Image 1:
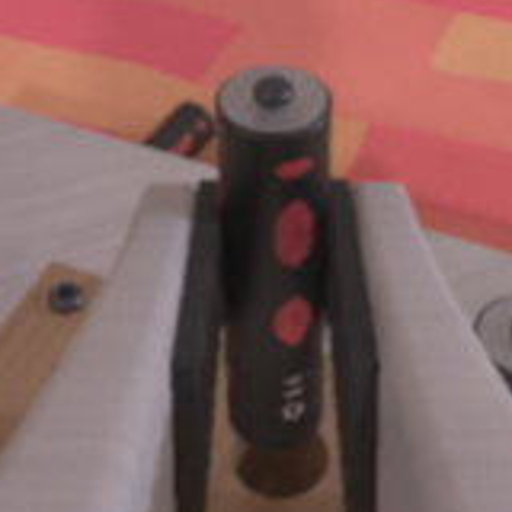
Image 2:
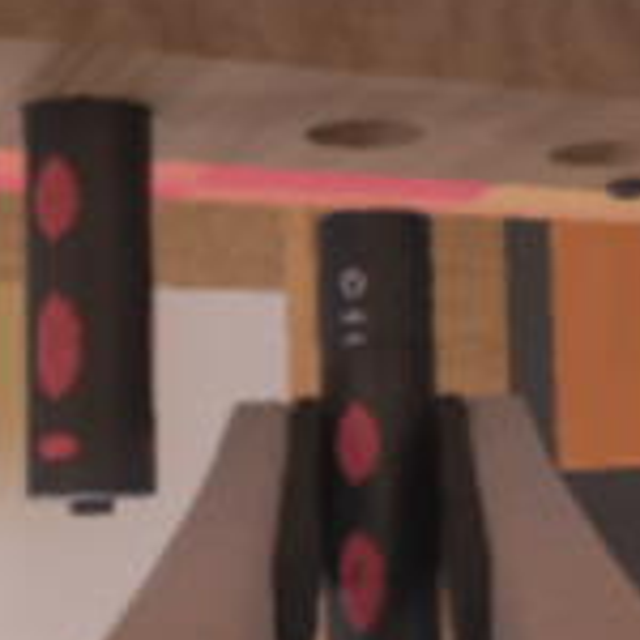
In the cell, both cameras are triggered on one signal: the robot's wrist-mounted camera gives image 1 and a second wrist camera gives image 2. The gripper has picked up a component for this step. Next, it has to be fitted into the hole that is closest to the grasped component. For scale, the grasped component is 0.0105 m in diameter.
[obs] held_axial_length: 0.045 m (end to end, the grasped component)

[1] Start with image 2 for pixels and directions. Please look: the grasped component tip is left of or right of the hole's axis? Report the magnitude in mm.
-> 0.6 mm right

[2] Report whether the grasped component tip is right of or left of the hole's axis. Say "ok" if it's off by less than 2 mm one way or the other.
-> ok

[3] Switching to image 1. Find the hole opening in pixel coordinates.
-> x=280, y=456

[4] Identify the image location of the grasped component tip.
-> x=274, y=413

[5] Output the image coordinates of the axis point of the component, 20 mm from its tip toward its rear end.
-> x=274, y=286

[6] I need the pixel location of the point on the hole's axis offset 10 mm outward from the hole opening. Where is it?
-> x=280, y=399

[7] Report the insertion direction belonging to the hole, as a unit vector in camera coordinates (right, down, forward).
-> [0.02, 0.78, 0.62]

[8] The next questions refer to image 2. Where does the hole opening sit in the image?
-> x=364, y=134

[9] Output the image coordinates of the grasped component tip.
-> x=373, y=216

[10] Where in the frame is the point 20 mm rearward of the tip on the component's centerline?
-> x=379, y=442

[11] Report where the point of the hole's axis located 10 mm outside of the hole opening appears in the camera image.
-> x=367, y=246

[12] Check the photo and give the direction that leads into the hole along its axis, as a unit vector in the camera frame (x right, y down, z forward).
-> [-0.03, -1.00, 0.08]

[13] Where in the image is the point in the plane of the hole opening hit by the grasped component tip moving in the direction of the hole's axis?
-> x=371, y=135

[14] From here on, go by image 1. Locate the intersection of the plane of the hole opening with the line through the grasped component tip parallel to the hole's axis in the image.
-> x=275, y=454
